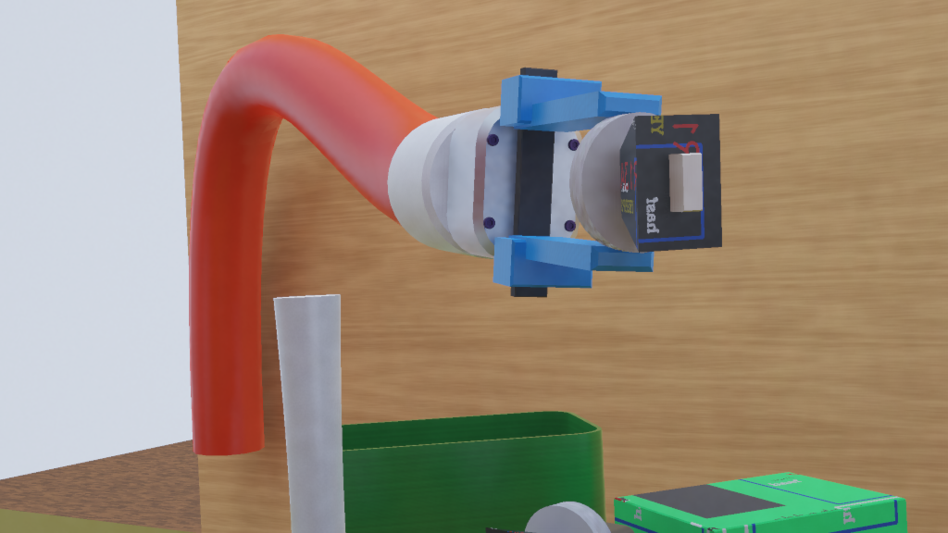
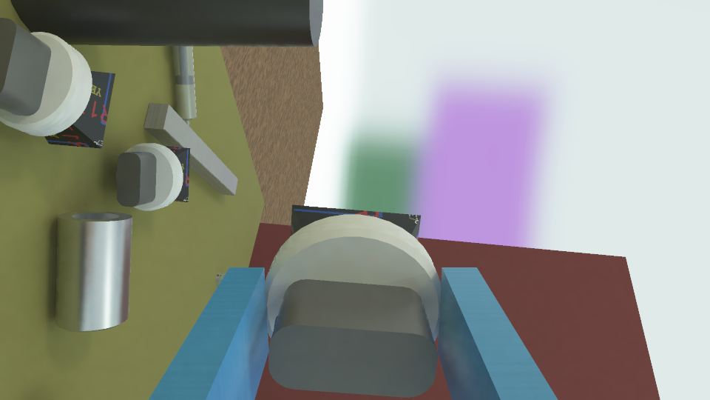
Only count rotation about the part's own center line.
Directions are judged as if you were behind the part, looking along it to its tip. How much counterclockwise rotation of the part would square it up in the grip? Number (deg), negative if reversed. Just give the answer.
+5

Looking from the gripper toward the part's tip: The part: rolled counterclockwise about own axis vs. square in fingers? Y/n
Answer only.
No

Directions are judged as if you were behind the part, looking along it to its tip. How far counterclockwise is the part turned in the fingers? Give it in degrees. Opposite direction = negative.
-5
